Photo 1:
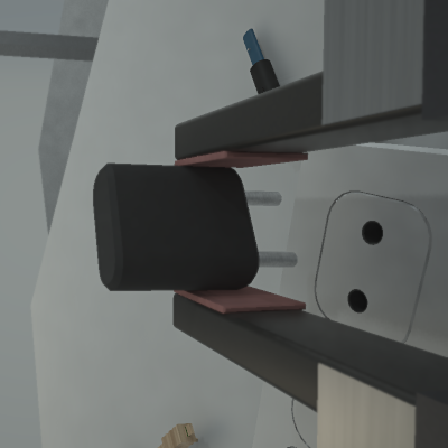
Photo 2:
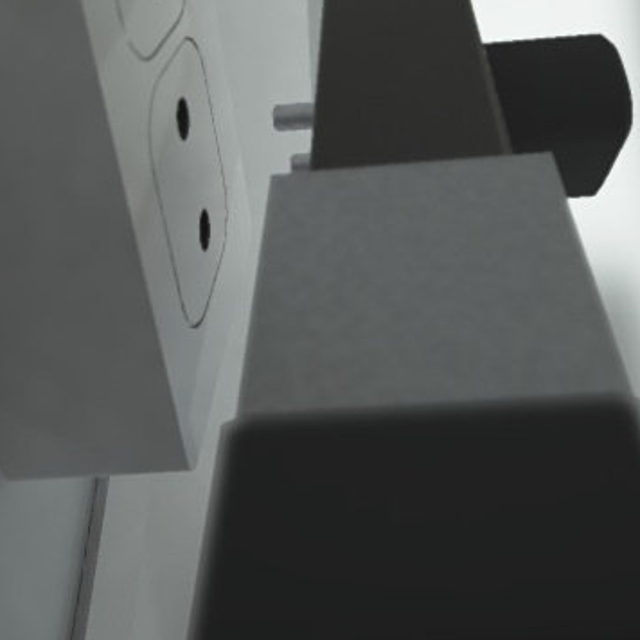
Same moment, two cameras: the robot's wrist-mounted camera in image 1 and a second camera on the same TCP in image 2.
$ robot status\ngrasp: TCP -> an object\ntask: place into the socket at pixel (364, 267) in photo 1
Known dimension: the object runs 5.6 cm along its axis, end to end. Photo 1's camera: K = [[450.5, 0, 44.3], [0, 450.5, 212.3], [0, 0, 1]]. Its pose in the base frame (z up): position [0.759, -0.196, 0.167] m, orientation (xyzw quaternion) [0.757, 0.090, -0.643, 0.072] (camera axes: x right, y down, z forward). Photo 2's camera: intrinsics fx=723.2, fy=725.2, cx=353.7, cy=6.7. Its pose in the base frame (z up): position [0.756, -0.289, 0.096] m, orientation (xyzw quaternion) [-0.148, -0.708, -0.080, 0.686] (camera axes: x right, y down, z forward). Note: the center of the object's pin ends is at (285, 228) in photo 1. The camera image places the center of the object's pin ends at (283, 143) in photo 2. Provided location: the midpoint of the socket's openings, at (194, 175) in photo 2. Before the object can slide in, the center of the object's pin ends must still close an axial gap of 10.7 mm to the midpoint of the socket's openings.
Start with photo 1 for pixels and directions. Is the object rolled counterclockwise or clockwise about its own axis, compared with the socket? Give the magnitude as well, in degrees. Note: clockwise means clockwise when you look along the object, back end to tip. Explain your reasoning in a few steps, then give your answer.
Across its tip, its midline runs from (276, 192) to (295, 266)
Matched to the socket, that would run from (292, 189) to (279, 265)
So it's rolled about 35° counterclockwise
So: 35° counterclockwise
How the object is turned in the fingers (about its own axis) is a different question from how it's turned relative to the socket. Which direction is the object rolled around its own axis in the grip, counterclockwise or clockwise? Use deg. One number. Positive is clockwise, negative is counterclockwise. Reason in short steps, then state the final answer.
Across its tip, its midline runs from (276, 192) to (295, 266)
Square in the fingers, that would run from (286, 189) to (284, 267)
So it's rolled about 23° counterclockwise
So: -23
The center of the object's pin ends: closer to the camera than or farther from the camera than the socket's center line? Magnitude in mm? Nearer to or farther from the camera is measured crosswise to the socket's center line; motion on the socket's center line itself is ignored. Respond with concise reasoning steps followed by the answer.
Photo 1: tip at (285, 228), socket at (364, 267)
Photo 2: tip at (283, 143), socket at (194, 175)
Let g be the gap along the axis, d the offset away from photo 1's camera, and s the offset downward in photo 1
s ≈ -11.0 mm
In photo 1 it looks 18.1 mm out along the axis: 0.71 g + 0.7 d + 0.04 s = 18.1
In photo 2 it looks 15.3 mm out along the axis: 0.96 g + 0.18 d - 0.2 s = 15.3
Solving: g = 10.7 mm, d = 15.6 mm
So: 15.6 mm farther
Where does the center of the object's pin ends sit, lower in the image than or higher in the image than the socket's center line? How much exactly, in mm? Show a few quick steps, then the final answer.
Tip at (285, 228), socket at (364, 267)
Gap along the axis ≈ 10.7 mm
Pushed straight in, it lands at (317, 228)
Its miss has a component of 39.3 px up in the image
Scale that way ≈ 3.57 px/mm
Offset = 39.3 / 3.57 = 11.0 mm
So: 11.0 mm higher
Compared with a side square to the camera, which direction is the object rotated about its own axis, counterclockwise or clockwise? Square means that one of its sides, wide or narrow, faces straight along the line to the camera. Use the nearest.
Counterclockwise
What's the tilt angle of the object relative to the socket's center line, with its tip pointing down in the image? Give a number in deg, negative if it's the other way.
1
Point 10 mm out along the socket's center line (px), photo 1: (331, 268)
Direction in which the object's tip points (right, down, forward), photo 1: [0.99, 0.02, 0.15]
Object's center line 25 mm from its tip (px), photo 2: (426, 132)
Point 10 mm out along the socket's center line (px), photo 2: (260, 170)
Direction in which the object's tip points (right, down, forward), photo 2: [-1.00, 0.09, 0.03]
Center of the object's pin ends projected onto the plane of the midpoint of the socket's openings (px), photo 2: (223, 148)
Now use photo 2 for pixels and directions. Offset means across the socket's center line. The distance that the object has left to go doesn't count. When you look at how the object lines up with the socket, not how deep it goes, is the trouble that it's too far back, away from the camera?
Yes
